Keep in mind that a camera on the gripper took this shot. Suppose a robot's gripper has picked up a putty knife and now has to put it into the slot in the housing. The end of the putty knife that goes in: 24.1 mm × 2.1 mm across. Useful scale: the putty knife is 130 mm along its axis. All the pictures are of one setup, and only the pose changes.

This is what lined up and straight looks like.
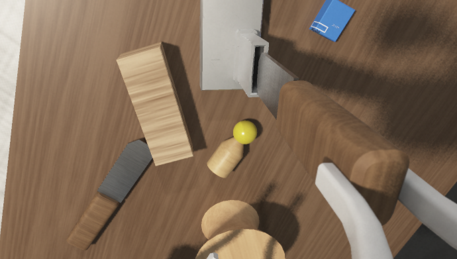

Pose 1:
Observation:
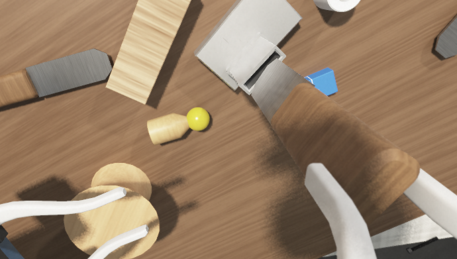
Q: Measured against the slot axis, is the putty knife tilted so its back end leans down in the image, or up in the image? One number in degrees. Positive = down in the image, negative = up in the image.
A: -1
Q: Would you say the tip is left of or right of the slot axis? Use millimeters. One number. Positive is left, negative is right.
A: +3
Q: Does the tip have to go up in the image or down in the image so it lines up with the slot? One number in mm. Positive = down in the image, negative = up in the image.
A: 0
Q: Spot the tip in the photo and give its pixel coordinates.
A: [262, 74]
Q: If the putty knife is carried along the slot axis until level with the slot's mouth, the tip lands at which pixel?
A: [257, 70]
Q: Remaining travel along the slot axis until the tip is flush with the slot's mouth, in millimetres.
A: 11 mm

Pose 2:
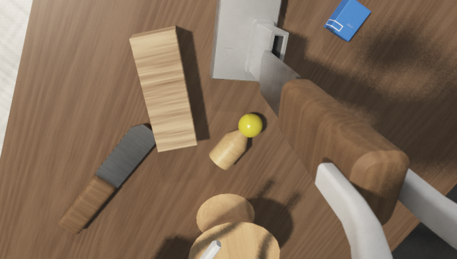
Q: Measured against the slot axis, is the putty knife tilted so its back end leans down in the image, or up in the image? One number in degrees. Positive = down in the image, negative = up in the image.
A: 0
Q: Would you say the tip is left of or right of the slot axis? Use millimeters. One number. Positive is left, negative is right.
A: +8
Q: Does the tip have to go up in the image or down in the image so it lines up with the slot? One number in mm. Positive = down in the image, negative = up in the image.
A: -4
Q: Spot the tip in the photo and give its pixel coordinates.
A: [261, 68]
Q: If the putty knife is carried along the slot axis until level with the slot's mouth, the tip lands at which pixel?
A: [260, 68]
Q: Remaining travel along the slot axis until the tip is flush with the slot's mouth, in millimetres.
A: 2 mm

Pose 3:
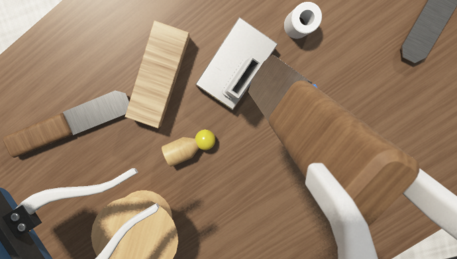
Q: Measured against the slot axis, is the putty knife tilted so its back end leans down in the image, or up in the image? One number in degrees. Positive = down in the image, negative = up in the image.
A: +17
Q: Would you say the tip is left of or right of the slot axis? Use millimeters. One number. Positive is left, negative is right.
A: 0
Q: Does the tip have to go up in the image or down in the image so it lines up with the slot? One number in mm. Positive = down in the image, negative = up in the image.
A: 0
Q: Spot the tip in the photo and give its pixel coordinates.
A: [258, 71]
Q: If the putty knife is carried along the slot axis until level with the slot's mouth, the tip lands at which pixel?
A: [245, 76]
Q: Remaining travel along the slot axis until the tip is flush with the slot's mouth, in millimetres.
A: Hard to tell from nearly end-on: about 44 to 71 mm. A side view would settle it.

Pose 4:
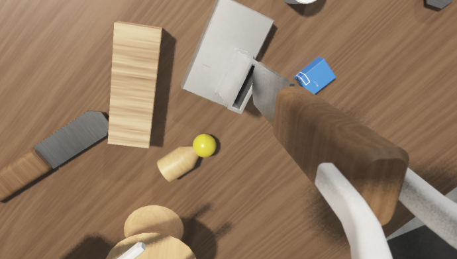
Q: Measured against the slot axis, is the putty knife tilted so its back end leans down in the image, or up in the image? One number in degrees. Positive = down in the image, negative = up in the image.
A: 0
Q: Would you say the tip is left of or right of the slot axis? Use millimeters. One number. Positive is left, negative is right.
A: -3
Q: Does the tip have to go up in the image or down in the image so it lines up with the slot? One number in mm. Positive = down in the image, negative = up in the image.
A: +5
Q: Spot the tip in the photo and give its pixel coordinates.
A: [253, 80]
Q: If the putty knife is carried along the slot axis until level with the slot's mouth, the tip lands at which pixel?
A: [252, 79]
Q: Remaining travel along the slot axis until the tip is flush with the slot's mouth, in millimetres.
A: 4 mm

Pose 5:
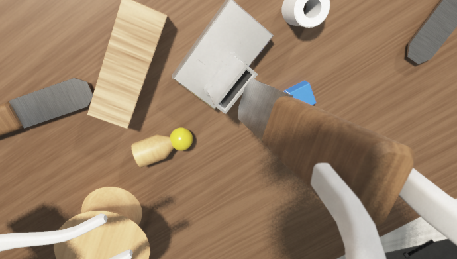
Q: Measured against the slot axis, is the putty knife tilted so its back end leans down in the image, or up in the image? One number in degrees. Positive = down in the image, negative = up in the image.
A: -5
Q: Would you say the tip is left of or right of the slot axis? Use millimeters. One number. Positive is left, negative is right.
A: -2
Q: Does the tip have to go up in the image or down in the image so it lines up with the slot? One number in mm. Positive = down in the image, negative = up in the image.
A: -2
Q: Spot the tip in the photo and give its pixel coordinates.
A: [242, 97]
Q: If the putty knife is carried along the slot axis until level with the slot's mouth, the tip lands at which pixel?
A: [238, 92]
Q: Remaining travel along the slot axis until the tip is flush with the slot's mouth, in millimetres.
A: 12 mm

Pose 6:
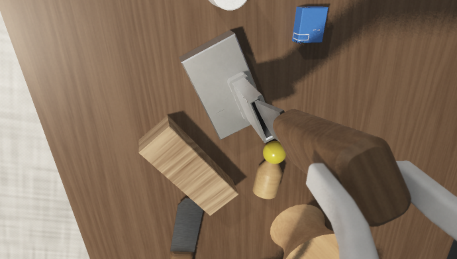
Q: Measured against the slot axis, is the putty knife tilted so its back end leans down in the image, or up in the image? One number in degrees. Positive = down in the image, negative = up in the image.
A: -15
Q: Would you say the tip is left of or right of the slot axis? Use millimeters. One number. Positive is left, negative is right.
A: +1
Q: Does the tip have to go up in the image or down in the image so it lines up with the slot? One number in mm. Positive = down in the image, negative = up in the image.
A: +3
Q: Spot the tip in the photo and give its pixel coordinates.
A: [262, 116]
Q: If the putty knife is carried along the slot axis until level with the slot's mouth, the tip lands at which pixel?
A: [261, 115]
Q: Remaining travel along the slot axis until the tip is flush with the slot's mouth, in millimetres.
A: 2 mm

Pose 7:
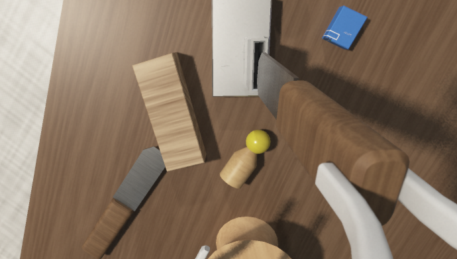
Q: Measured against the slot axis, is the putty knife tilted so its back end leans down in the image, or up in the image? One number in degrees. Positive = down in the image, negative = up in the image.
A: +9
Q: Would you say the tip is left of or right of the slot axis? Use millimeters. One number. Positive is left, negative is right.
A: 0
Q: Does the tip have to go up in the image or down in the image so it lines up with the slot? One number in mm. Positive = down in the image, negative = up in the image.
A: -2
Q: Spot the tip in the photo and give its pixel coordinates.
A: [258, 71]
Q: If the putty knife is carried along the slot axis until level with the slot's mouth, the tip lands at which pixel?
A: [257, 70]
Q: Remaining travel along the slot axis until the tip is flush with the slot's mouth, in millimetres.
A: Hard to tell from nearly end-on: about 0 to 16 mm. A side view would settle it.
